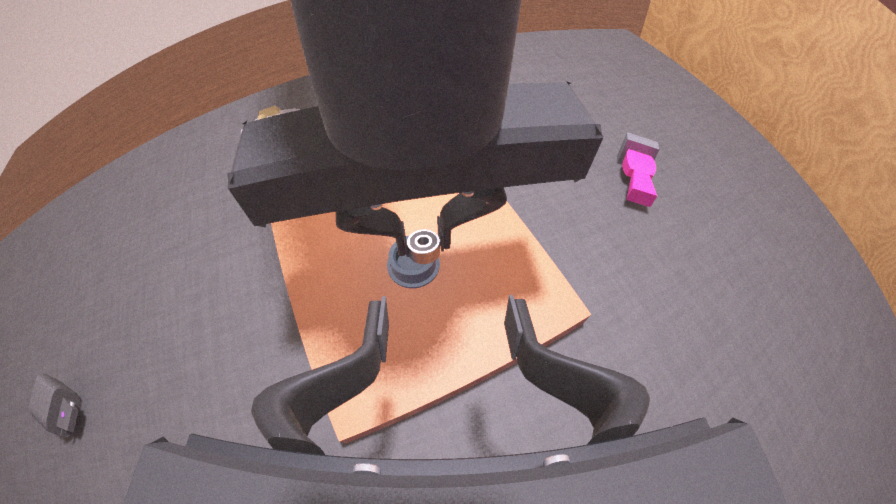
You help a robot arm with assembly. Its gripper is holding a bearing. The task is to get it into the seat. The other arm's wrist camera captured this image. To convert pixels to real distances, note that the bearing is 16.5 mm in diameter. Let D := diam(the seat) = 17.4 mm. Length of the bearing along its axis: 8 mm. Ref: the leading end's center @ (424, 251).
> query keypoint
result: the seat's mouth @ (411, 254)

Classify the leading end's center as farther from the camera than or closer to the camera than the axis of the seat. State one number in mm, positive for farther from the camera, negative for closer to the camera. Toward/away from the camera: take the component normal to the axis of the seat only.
-1.5
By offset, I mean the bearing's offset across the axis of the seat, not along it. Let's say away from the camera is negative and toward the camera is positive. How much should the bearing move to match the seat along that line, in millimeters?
-1.5 mm
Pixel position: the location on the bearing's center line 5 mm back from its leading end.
(423, 245)
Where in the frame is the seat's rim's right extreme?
(428, 252)
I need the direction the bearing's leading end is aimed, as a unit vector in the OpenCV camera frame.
[0.01, 0.67, 0.75]
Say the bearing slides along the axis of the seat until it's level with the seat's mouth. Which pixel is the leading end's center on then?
(424, 255)
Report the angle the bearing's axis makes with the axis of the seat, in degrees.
9°
